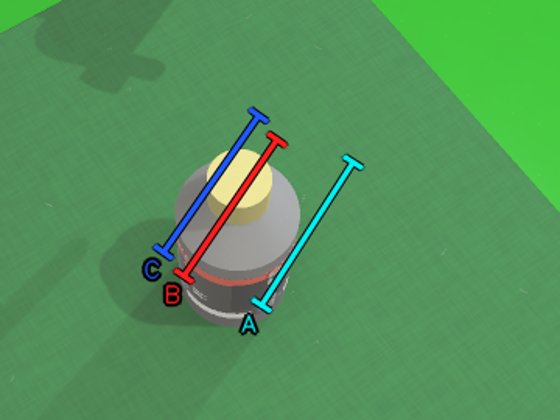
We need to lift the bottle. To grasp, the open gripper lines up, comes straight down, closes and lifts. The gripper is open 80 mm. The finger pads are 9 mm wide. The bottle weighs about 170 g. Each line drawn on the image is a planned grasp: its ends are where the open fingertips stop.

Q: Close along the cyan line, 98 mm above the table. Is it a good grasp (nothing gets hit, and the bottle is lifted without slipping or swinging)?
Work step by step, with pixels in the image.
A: Open fingertips: (261, 305) and (353, 162)
Way in: clear.
Between the pads: nothing. They close 16 mm to the side of it.
Answer: No.
